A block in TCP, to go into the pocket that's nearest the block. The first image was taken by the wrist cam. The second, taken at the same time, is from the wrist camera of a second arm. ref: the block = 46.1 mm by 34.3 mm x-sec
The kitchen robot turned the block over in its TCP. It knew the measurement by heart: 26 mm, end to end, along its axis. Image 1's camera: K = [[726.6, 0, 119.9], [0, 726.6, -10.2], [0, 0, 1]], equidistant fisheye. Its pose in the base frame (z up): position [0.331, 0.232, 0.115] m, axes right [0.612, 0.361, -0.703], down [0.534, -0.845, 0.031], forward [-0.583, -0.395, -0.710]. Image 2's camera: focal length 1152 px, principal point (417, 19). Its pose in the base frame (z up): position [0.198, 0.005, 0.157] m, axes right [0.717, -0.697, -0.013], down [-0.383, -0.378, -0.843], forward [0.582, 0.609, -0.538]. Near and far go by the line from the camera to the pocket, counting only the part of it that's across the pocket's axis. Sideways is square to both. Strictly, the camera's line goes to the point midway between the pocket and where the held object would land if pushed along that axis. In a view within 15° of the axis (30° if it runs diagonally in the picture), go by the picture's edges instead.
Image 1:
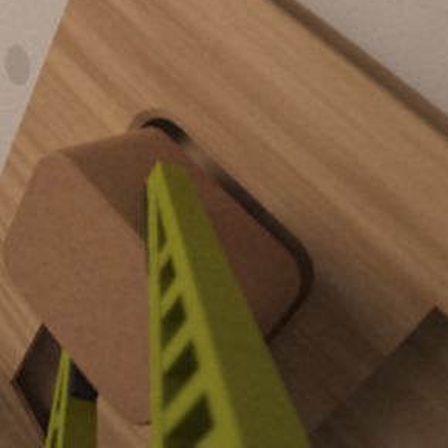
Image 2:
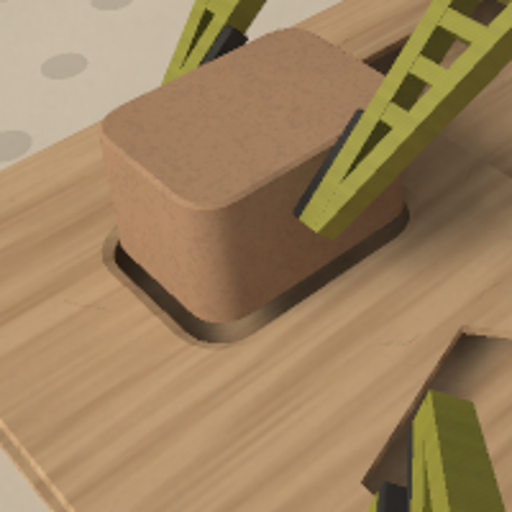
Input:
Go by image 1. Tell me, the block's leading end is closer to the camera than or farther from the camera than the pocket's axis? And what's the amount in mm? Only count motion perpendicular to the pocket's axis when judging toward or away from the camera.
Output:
0.1 mm closer
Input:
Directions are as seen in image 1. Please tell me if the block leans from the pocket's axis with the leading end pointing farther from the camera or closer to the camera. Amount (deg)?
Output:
0.1° farther
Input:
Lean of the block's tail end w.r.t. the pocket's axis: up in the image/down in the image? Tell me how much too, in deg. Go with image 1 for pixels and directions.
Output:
0.1° down
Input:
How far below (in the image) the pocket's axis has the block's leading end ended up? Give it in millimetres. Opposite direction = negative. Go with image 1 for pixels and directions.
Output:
0.3
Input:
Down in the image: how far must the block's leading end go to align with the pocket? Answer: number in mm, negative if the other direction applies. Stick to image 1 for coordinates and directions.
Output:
-0.3
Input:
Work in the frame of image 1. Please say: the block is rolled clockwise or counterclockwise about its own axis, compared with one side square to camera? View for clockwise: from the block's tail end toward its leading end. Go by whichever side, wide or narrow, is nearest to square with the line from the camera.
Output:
Counterclockwise
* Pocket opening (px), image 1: (191, 247)
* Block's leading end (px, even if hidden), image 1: (188, 251)
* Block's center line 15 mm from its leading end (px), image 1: (135, 274)
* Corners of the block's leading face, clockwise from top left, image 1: (148, 117), (311, 274), (226, 377), (91, 229)
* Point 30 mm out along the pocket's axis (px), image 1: (79, 295)
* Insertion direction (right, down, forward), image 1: [0.70, -0.03, 0.71]
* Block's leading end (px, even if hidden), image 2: (264, 220)
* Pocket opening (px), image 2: (264, 227)
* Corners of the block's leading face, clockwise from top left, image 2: (111, 236), (302, 128), (413, 205), (218, 334)
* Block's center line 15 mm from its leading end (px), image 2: (257, 157)
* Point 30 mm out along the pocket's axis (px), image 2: (249, 96)
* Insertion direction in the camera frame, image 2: [0.01, 0.84, 0.54]
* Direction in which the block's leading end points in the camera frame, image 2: [0.01, 0.84, 0.54]
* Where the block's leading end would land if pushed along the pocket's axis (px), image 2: (265, 226)
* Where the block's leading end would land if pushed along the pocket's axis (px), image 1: (193, 249)
